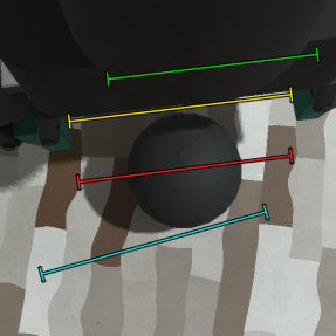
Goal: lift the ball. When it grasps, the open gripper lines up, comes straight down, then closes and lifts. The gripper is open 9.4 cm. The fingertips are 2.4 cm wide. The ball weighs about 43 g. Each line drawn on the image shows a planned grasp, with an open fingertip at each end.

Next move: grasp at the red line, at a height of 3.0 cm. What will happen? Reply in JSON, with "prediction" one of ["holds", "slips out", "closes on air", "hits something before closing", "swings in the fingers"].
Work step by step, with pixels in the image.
Open fingertips: (78, 182) and (291, 155)
Way in: clear.
The fingers overlap it by 2.1 cm from their tips.
Width at the pads: 5.0 cm
Once gripped, the pads press on it about 10° from head-on.
Weight: about 43 g
Center of mass: (184, 171), 0.1 cm horizontally from the middle of where it's gripped
The pads can hold that.
Answer: {"prediction": "holds"}
